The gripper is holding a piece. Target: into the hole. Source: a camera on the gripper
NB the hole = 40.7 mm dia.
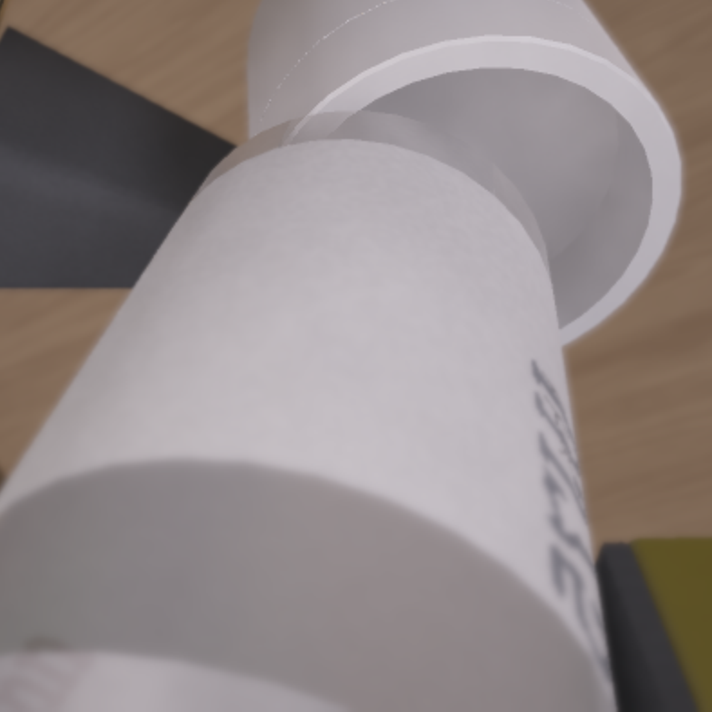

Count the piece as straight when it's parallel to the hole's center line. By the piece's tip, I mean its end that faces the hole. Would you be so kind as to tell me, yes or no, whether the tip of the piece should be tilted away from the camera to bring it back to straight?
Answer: No

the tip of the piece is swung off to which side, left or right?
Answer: right

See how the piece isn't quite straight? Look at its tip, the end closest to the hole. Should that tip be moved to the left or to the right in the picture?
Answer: Left

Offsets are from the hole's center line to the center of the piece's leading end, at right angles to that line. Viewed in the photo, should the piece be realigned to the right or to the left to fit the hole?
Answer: Right

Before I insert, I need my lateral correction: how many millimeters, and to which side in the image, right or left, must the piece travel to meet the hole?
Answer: 12.1 mm, right

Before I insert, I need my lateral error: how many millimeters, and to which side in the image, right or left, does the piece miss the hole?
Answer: 12.1 mm, left
